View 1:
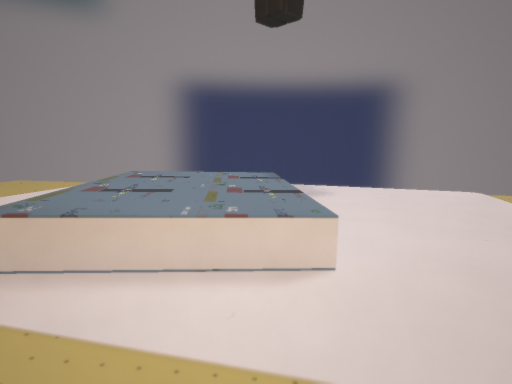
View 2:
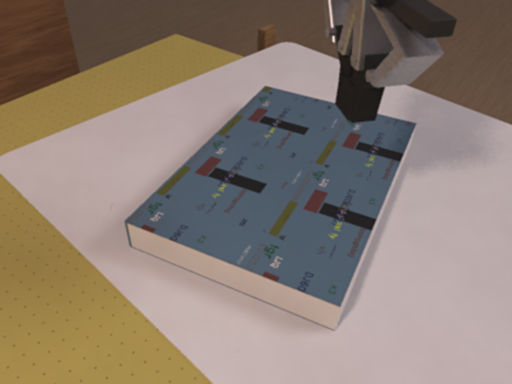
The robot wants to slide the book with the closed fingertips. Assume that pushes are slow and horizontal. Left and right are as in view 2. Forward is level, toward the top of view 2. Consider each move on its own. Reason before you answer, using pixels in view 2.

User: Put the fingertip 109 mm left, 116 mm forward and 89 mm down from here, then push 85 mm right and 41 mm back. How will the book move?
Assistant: Center of mass: (291, 177)
Path: (170, 133) to (282, 168)
The line of the push goes through the center of mass.
That leaves almost no lever to turn it.
Answer: It slides along with almost no turn.

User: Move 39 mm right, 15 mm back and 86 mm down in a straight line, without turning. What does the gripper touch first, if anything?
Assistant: Path of the gripper's tip: (355, 110) to (404, 263)
Height above the table: 106 mm to 20 mm
Nothing is in the way.
Answer: Nothing

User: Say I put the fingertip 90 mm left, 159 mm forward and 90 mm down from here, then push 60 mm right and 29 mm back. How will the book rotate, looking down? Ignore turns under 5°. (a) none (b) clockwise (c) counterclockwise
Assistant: Center of mass: (291, 177)
Path: (200, 107) to (272, 127)
Looking along the push, its line passes 47 mm left of the center of mass.
Pushing on the left turns it clockwise.
Answer: b
